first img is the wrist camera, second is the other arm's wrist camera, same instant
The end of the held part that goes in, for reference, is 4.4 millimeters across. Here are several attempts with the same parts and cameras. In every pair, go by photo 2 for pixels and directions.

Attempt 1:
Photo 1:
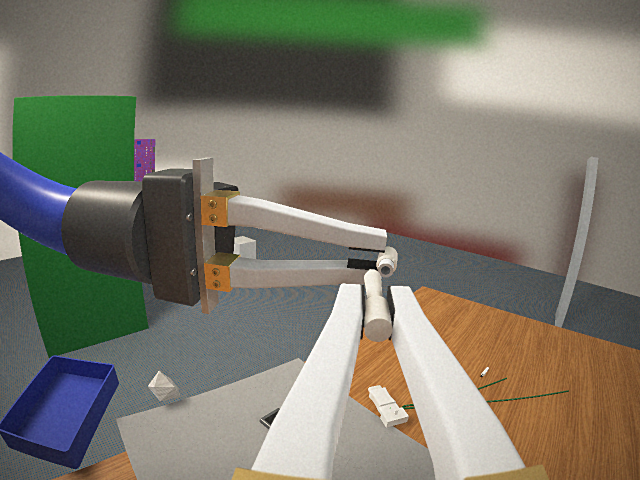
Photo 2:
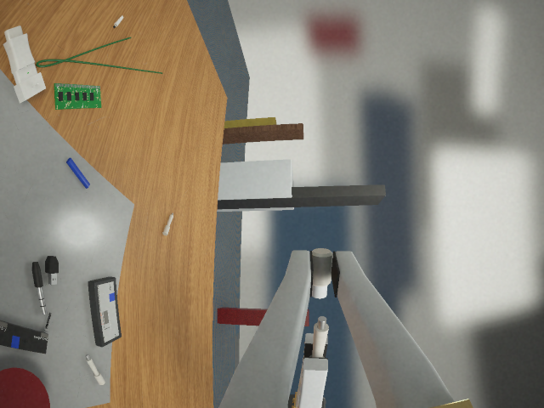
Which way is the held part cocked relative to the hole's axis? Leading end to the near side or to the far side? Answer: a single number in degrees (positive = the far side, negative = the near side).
-8.9
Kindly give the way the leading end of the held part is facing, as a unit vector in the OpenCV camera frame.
[-0.01, -0.95, -0.31]
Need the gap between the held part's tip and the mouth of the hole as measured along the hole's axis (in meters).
0.011 m

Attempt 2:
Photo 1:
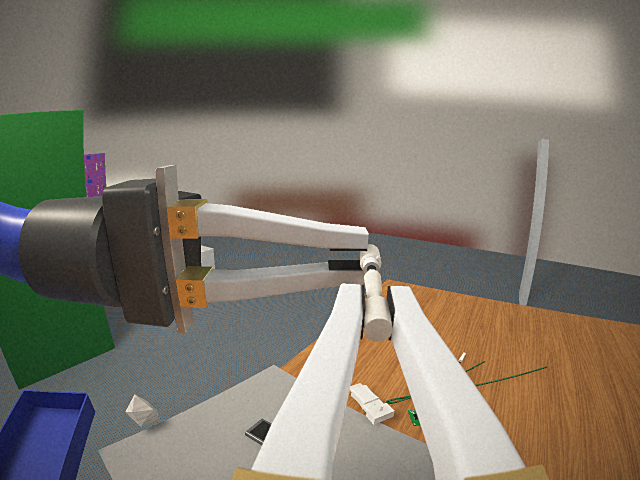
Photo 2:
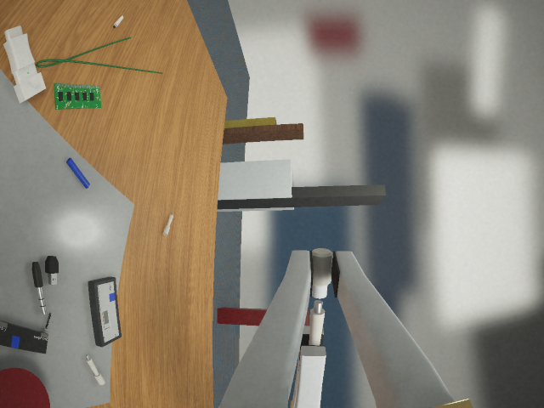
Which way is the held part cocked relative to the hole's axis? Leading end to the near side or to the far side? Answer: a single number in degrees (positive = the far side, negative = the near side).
0.0
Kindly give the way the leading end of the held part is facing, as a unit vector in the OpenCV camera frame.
[0.01, -0.99, -0.16]
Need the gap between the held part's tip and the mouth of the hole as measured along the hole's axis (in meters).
0.004 m

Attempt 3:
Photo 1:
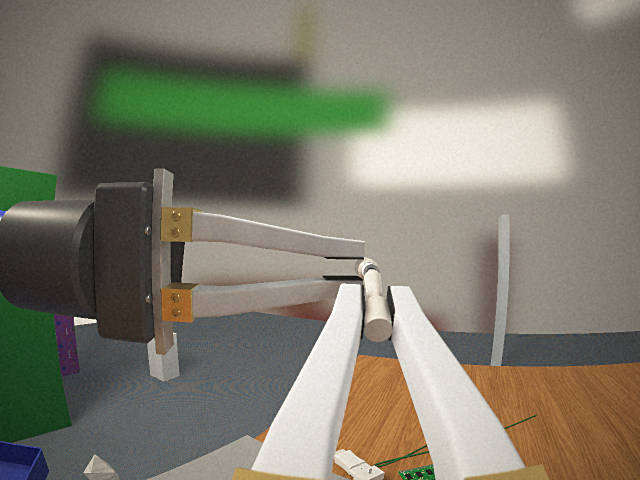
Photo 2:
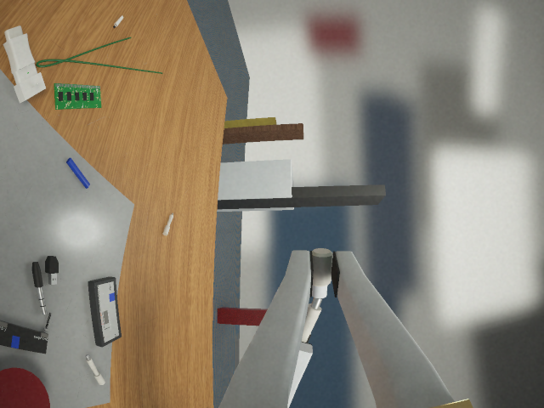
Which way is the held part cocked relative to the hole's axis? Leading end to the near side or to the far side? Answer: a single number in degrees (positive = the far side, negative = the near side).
7.7
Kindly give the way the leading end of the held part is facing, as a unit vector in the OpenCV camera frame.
[0.30, -0.95, -0.08]
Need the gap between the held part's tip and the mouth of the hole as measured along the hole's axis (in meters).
0.001 m

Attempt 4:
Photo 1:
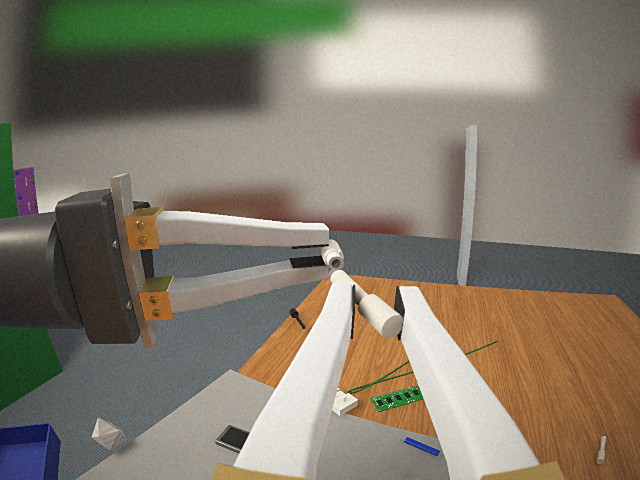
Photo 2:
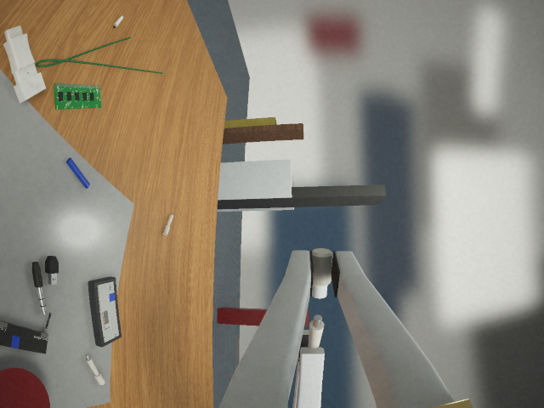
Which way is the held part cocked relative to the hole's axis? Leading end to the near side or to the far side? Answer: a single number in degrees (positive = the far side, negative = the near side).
-15.8
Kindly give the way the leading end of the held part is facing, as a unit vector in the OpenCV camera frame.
[-0.01, -0.90, -0.43]
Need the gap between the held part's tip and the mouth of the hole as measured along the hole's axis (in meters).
0.012 m
